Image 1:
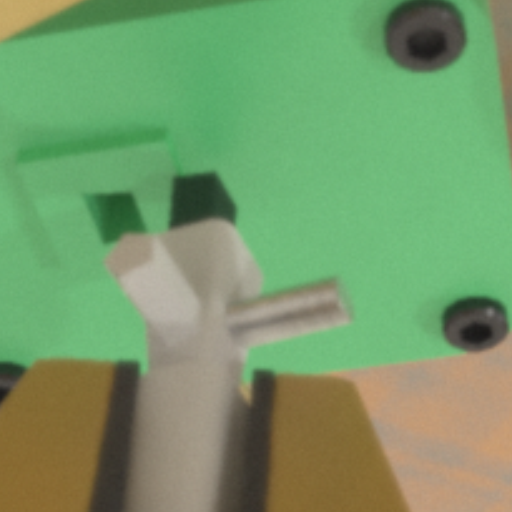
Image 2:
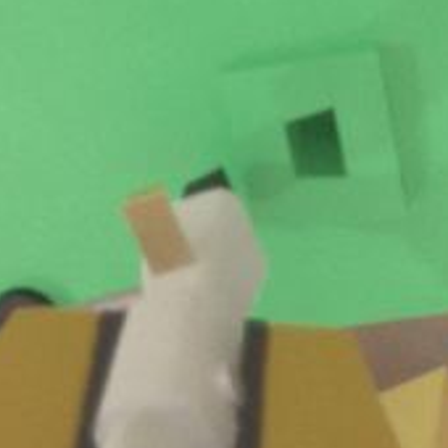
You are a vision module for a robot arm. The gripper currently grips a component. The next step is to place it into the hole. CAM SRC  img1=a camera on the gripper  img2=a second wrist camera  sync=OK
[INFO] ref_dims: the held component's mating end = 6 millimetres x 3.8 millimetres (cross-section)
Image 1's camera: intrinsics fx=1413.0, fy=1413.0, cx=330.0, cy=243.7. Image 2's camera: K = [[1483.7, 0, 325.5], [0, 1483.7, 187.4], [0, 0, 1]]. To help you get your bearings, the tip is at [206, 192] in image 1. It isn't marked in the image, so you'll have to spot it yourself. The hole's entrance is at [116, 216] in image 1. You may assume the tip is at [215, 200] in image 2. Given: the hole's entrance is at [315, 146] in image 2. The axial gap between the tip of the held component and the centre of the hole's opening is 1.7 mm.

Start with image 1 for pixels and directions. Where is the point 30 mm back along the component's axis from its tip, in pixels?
[187, 485]
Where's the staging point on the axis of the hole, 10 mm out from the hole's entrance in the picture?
[106, 299]
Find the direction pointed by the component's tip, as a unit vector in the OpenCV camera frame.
[-0.01, -0.73, 0.68]
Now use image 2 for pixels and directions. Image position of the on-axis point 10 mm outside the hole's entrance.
[309, 202]
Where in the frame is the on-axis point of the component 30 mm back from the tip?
[173, 401]
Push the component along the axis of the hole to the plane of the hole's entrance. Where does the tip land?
[217, 190]
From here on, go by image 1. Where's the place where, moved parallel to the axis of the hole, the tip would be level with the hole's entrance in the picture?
[207, 179]
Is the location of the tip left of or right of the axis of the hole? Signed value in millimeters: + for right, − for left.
8
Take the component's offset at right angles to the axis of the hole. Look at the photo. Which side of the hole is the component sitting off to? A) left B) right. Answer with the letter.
B
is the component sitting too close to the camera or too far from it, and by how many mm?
too close to the camera, 6 mm
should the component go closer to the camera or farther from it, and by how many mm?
farther from the camera, 6 mm
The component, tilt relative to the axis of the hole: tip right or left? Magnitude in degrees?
0 degrees
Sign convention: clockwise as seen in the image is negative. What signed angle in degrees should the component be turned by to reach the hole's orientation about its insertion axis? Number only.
-10
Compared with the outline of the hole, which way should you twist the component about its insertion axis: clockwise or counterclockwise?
Twist it clockwise.
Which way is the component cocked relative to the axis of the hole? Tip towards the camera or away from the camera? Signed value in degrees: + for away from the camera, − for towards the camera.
-1
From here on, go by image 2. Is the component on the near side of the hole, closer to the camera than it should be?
No
